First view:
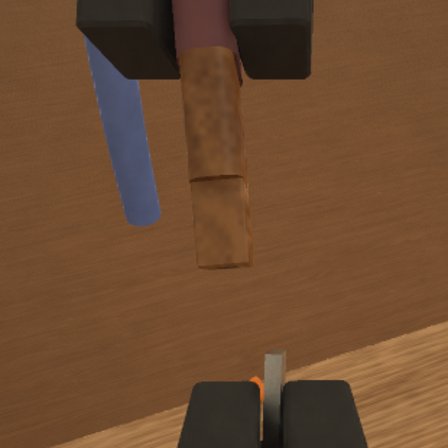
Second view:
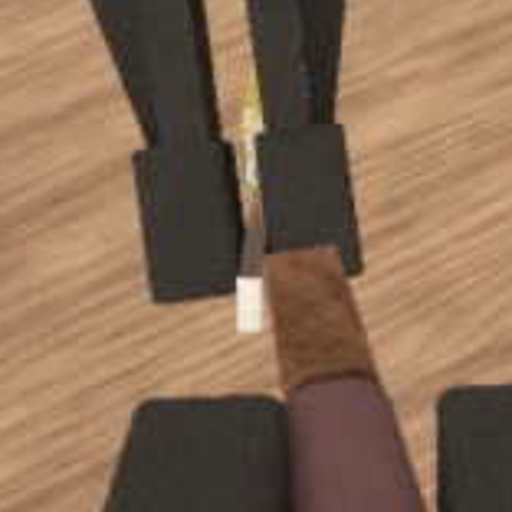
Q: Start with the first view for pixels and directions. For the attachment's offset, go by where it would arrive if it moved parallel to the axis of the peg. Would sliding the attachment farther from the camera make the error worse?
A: No
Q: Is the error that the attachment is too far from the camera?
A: No
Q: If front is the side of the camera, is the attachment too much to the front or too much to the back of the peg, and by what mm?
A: Too much to the front, 5 mm.
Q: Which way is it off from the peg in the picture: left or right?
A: Left
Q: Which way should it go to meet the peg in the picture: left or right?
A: Right
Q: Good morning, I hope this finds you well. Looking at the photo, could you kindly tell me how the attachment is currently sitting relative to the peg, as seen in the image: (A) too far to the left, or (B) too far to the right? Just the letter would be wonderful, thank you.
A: A
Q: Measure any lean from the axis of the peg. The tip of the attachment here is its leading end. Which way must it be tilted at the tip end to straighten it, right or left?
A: left
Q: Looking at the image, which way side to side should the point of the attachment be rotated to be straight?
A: Left
